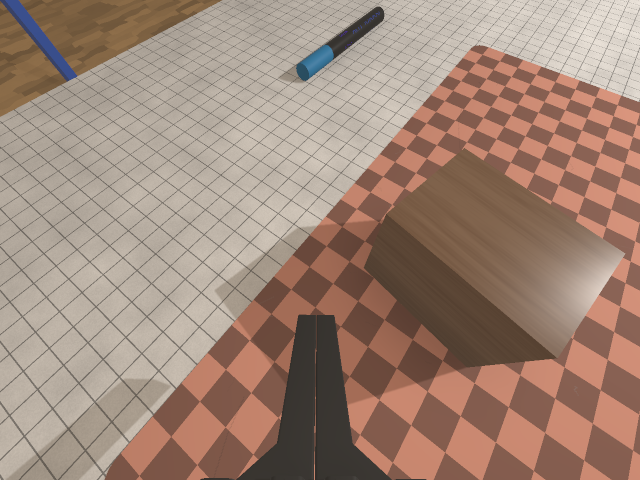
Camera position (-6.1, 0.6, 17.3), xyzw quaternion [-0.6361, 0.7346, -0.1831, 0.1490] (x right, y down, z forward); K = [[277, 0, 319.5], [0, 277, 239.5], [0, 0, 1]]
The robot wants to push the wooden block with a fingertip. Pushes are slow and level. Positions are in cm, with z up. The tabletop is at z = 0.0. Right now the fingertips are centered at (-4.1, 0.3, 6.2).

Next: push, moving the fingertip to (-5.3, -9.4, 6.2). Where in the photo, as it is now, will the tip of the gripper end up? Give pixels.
(561, 320)

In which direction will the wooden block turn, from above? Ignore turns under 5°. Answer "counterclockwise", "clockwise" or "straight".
counterclockwise

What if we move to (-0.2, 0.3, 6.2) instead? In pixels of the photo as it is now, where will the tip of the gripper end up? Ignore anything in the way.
(304, 237)

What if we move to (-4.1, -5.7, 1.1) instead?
(419, 325)

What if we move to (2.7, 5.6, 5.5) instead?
(195, 206)

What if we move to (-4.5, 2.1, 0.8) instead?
(284, 354)

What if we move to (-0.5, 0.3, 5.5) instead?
(305, 251)

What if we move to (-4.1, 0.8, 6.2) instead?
(302, 326)

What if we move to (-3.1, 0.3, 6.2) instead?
(312, 299)
